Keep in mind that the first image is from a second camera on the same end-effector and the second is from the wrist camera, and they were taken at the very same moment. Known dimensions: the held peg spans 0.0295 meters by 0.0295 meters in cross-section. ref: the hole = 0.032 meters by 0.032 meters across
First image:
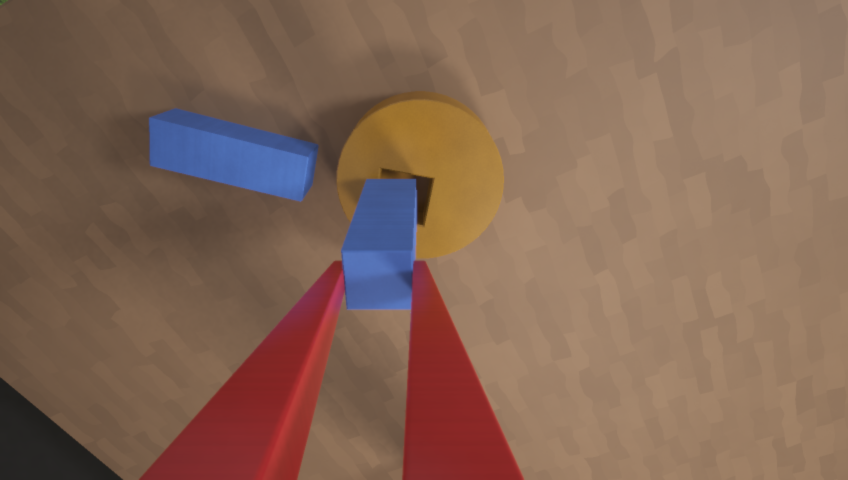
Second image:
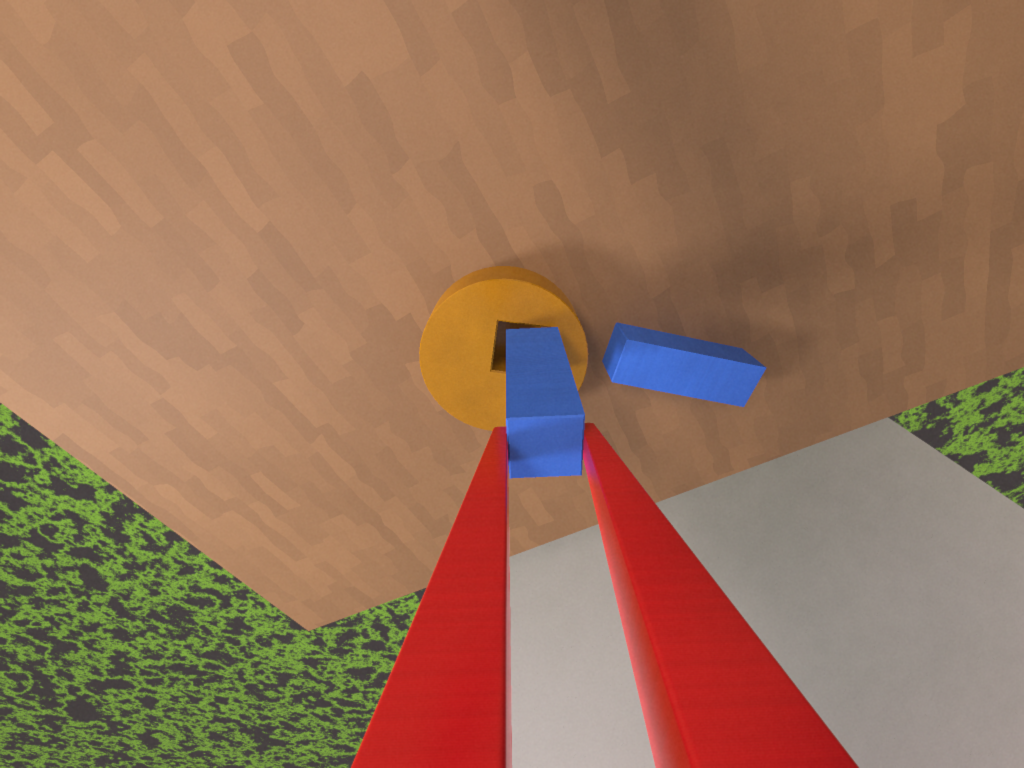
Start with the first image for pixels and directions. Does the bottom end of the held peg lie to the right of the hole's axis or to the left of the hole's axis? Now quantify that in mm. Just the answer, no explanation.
left, 5.9 mm

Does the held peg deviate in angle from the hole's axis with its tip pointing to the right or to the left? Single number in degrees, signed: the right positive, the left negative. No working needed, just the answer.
0.0

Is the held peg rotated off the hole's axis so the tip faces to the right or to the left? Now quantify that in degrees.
0.0°

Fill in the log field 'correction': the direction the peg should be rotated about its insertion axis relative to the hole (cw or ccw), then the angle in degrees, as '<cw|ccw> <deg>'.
cw 10.9

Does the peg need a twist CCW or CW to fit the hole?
It needs a 10.9° twist CW.
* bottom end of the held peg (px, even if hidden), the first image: (392, 201)
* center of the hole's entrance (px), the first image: (402, 198)
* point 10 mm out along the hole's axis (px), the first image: (401, 204)
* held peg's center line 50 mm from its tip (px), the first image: (385, 237)
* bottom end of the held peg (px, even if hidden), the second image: (532, 351)
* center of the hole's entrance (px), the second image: (521, 350)
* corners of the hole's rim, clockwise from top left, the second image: (498, 321), (553, 328), (543, 376), (491, 370)
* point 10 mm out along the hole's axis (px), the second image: (522, 357)
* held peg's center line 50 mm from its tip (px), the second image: (538, 394)
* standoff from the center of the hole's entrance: 3.8 mm
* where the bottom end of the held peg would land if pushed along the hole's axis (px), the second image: (531, 348)
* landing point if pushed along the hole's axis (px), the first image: (392, 199)
